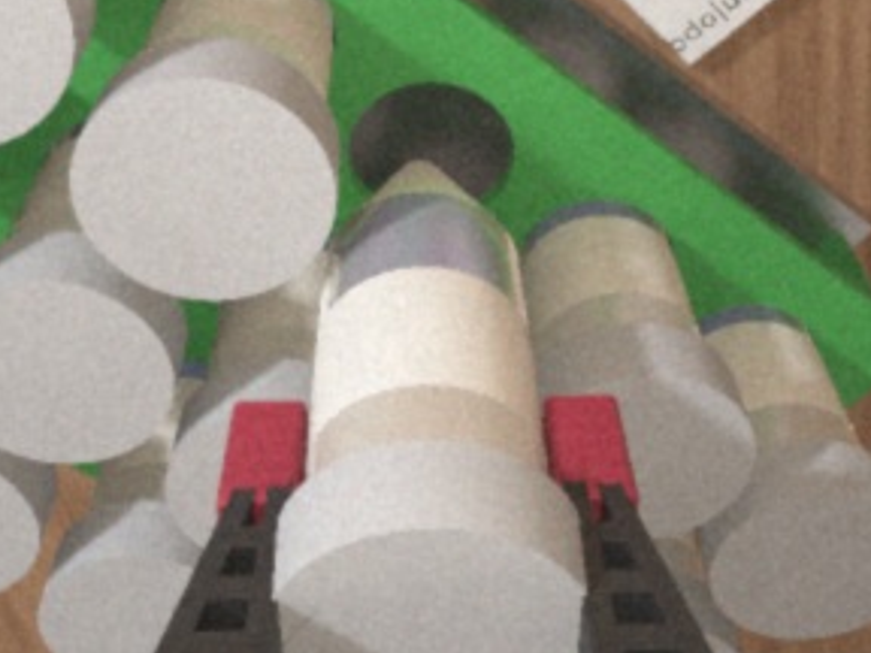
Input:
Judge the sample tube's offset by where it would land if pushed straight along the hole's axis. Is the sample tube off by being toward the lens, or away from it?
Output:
Toward the lens, 2.7 mm.
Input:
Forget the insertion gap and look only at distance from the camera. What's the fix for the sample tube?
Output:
Move it away from the camera.
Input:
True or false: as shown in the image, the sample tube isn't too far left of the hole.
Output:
False
